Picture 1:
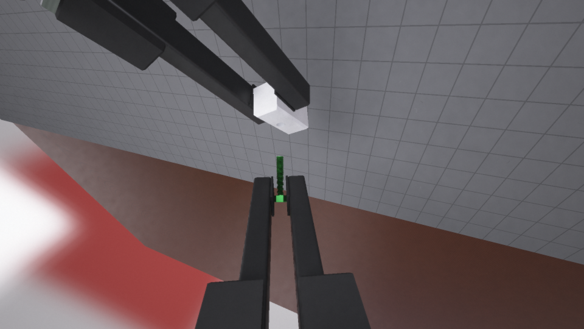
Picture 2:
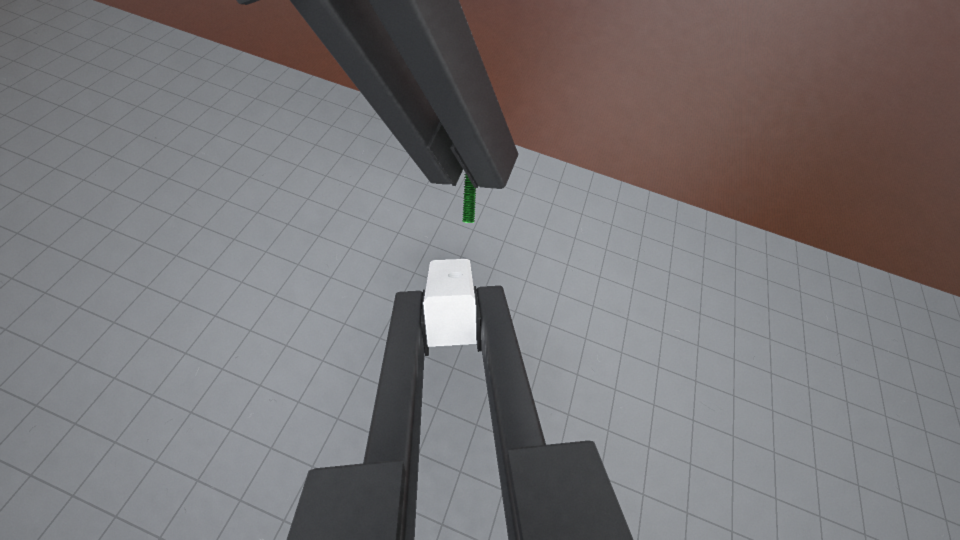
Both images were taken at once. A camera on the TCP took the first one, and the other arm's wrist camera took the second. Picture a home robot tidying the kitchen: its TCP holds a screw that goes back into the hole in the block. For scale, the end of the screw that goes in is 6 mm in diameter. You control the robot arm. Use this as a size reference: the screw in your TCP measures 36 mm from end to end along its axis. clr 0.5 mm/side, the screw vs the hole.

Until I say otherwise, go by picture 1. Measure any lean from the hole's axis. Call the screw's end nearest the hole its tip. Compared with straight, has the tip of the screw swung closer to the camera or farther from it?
closer
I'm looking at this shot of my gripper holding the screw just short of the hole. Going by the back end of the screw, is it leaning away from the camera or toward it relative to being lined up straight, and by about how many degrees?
Away from the camera, 6.0°
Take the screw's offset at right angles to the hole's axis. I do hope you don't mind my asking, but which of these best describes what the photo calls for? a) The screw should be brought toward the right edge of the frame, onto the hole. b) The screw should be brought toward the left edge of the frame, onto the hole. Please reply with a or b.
a
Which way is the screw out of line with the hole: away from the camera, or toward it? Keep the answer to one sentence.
It is out of line away from the camera.
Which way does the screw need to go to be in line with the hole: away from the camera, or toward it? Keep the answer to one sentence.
It needs to go toward the camera.
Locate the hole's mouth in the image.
(280, 124)
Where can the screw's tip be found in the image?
(279, 156)
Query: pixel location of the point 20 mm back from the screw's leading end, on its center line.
(280, 181)
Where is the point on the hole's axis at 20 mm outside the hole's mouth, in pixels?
(281, 149)
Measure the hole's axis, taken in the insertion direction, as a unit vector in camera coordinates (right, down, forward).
[-0.05, -0.97, 0.25]
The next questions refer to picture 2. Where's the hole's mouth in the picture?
(455, 274)
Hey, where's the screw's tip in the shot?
(468, 221)
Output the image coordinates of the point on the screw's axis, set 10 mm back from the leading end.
(469, 199)
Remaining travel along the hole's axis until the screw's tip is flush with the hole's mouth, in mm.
23.2 mm
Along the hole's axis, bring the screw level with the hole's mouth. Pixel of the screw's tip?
(469, 268)
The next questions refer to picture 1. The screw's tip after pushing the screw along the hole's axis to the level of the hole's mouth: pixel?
(278, 129)
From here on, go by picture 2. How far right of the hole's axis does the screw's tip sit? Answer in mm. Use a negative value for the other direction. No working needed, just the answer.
+7.1
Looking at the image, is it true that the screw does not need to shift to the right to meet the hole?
Yes
